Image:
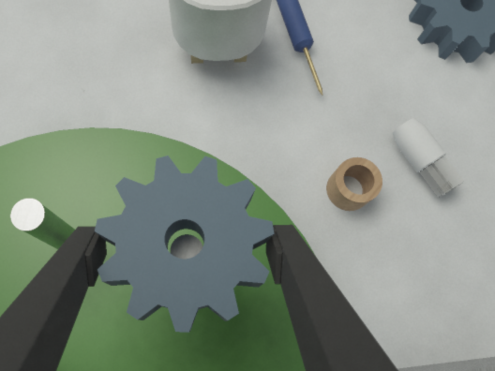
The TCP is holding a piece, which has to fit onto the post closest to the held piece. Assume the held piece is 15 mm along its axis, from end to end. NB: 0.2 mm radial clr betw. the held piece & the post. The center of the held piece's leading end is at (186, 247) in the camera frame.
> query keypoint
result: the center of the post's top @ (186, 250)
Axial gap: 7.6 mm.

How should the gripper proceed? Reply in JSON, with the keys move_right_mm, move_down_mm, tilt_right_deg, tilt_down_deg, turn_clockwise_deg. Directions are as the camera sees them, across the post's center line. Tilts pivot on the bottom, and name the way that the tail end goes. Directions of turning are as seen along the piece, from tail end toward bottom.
{"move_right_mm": -0.1, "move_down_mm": 0.0, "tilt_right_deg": 0, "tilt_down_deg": 0, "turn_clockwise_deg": 0}
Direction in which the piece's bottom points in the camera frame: [-0.03, 0.24, 0.97]
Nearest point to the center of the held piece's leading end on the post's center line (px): (185, 246)
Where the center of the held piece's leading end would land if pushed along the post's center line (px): (186, 250)
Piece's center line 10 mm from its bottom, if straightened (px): (184, 241)
